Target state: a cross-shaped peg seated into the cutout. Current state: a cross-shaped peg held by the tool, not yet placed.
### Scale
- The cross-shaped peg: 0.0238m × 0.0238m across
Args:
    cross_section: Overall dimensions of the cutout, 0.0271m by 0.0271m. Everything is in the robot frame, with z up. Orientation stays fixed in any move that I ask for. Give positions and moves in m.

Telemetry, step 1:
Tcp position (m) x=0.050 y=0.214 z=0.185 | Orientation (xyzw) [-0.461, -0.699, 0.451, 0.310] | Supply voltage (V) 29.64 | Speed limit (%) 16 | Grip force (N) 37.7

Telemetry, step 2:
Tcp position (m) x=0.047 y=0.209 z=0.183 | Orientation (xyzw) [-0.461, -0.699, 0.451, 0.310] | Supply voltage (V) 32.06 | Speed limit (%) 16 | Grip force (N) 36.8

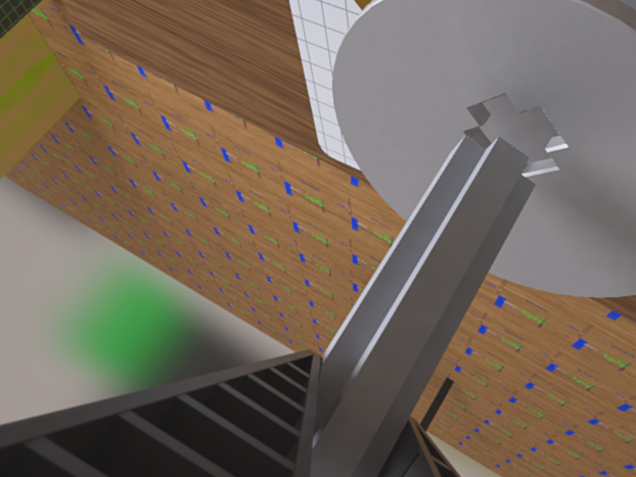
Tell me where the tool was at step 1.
x=0.050 y=0.214 z=0.185

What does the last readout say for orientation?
[-0.461, -0.699, 0.451, 0.310]

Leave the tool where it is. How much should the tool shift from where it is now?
x=0.000 y=0.000 z=0.000

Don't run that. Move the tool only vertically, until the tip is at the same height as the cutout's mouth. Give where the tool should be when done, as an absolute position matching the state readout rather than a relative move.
x=0.047 y=0.209 z=0.172
